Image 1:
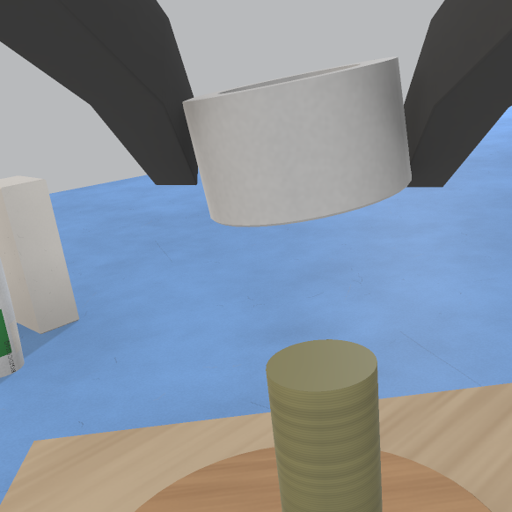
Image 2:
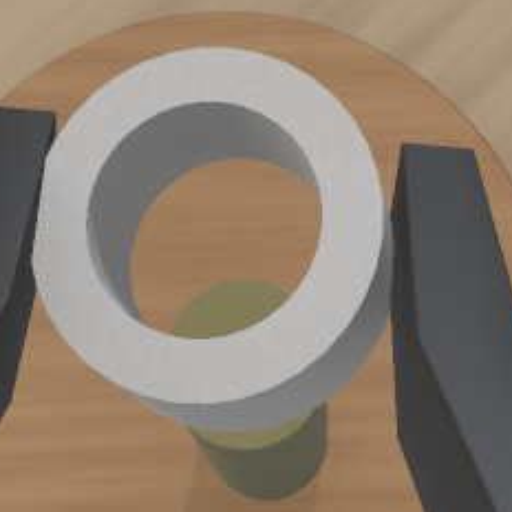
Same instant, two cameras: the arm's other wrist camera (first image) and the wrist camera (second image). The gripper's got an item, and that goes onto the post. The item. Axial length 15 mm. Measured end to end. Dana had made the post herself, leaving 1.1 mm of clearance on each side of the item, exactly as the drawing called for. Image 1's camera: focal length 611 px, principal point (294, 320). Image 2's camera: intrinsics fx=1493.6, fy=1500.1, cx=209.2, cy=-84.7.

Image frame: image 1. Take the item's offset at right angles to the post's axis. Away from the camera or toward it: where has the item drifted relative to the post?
Away from it

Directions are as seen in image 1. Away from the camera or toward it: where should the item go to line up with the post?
Toward it

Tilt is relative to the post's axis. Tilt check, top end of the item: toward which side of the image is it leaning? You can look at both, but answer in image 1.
Left

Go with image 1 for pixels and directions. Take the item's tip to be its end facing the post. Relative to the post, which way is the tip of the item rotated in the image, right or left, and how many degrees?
Right, 6 degrees

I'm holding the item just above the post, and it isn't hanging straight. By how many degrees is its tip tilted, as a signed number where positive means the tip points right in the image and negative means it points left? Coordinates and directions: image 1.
6°
